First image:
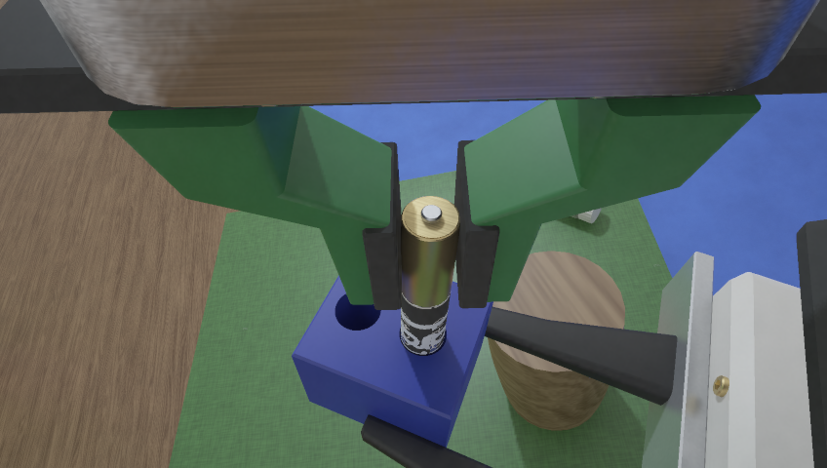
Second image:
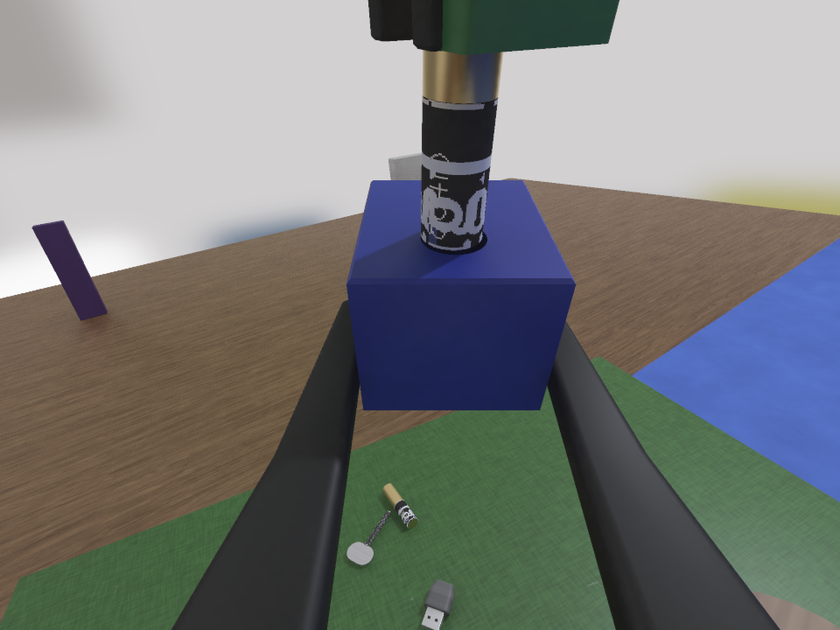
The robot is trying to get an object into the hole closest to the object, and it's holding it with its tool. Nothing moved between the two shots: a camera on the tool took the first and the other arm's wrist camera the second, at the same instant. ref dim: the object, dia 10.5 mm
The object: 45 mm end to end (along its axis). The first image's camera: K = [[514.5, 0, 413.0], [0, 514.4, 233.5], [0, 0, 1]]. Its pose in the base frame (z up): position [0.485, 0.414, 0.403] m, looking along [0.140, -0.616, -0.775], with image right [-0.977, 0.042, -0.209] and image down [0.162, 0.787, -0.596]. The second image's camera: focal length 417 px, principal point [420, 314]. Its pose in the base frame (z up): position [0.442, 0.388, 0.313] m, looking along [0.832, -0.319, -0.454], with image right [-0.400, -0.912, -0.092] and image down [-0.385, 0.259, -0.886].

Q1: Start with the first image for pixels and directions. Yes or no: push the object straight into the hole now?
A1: Yes. It's lined up and straight, so guide it straight in.
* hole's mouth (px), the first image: [423, 333]
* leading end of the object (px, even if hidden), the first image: [422, 334]
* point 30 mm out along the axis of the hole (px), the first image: [427, 262]
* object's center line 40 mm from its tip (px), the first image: [430, 230]
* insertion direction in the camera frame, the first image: [-0.02, 0.62, 0.79]
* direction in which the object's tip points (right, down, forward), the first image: [-0.02, 0.62, 0.78]
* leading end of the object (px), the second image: [451, 236]
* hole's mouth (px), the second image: [453, 237]
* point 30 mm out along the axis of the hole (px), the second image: [465, 26]
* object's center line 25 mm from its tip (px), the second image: [461, 69]
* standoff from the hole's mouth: 0.2 mm
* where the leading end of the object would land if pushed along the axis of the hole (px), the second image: [451, 237]
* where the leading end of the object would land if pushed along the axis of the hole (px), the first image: [422, 335]
